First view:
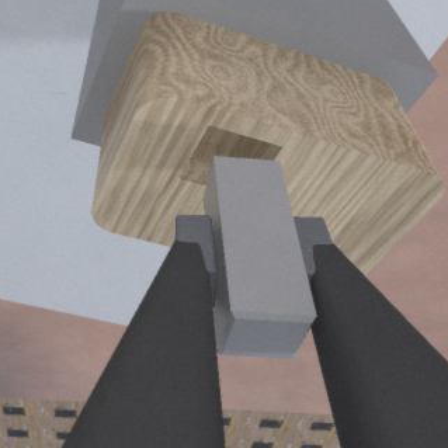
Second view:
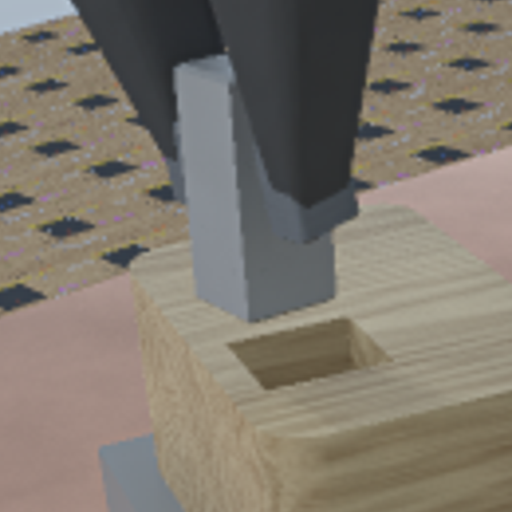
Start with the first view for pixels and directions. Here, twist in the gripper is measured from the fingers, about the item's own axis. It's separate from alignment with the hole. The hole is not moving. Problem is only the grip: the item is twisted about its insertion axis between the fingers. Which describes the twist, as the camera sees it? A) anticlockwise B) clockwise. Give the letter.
B

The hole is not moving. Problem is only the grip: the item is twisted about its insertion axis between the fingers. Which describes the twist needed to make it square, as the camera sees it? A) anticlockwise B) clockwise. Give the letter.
A

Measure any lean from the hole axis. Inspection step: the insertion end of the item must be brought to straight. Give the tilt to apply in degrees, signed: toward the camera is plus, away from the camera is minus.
-2°

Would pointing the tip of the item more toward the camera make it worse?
Yes

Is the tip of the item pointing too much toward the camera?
Yes

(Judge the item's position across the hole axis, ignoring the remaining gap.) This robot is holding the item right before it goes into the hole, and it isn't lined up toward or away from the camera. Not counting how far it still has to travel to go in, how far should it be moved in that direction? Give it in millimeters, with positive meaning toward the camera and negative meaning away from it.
-5.9 mm

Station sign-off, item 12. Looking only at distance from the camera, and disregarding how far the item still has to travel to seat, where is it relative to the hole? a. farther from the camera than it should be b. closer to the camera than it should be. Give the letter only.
b

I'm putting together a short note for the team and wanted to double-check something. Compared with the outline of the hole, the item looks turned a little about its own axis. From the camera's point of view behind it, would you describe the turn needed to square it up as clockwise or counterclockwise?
Clockwise

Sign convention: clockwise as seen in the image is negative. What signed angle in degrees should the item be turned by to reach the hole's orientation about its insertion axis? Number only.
-14

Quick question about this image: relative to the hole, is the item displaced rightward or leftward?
It's displaced rightward.

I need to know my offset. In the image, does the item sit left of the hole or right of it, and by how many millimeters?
Right of it, 2.1 mm
